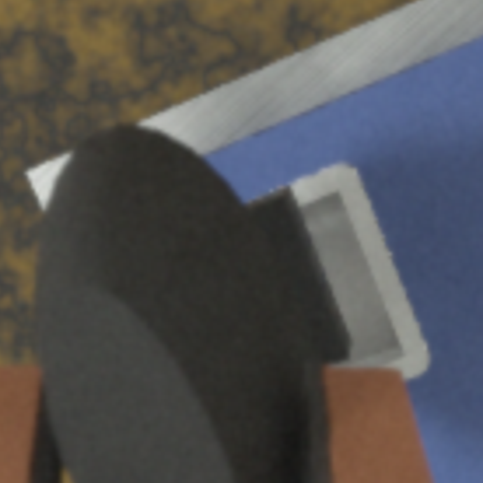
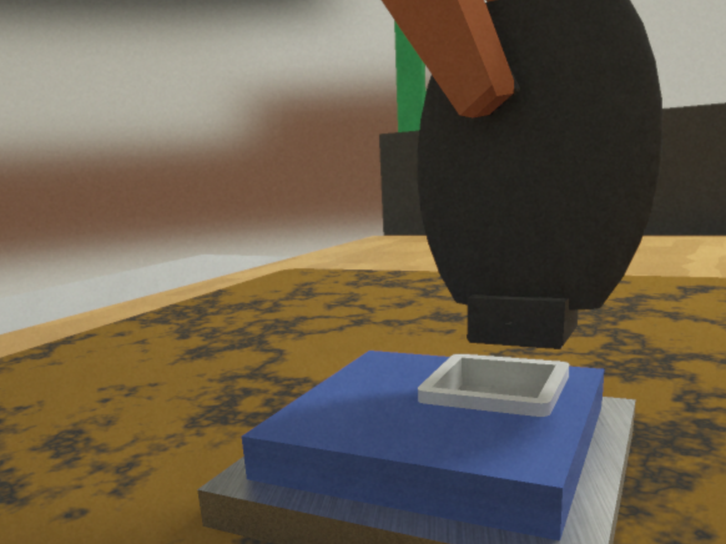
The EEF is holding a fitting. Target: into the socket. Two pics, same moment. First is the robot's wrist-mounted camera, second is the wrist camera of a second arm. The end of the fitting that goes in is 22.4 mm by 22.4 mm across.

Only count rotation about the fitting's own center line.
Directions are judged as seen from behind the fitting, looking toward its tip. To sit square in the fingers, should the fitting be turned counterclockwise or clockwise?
clockwise

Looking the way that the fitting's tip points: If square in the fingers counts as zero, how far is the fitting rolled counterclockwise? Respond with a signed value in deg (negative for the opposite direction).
23

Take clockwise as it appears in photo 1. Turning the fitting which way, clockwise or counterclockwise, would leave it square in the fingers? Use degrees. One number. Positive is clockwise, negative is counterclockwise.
23
